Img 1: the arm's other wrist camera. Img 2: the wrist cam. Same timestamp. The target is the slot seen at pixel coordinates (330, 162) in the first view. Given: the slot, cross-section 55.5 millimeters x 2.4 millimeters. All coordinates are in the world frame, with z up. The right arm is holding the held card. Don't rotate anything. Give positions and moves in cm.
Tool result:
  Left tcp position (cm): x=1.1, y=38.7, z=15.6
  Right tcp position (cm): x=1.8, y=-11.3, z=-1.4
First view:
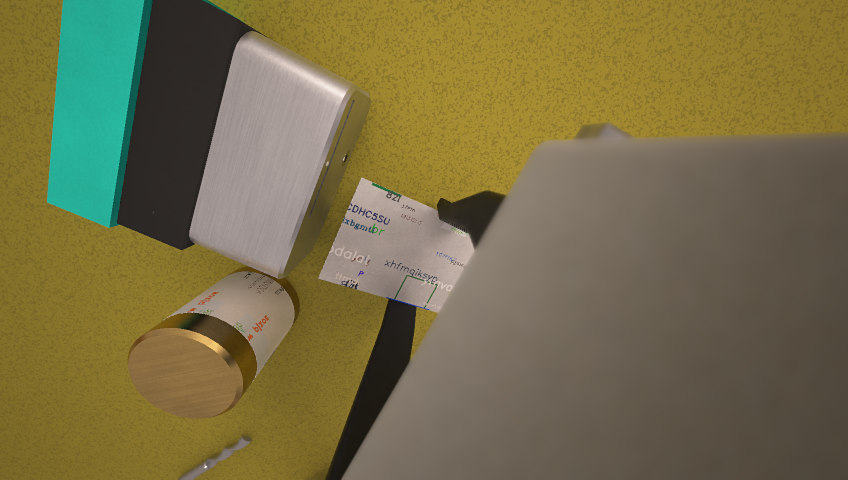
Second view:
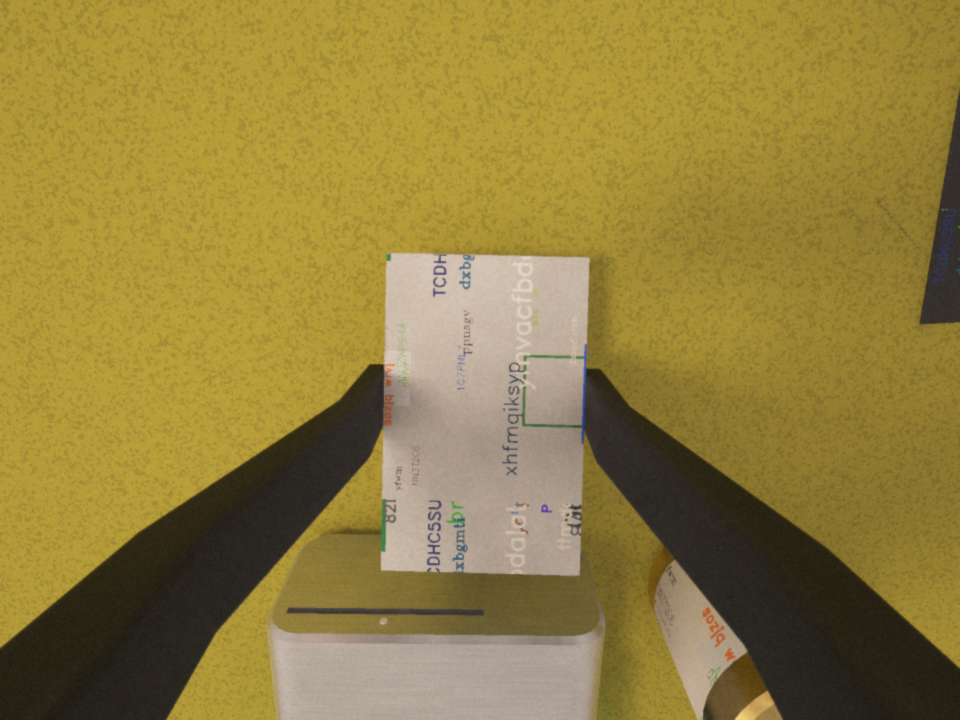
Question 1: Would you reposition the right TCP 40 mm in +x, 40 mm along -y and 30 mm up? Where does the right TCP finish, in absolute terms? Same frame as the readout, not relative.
x=5.8, y=-15.3, z=1.6
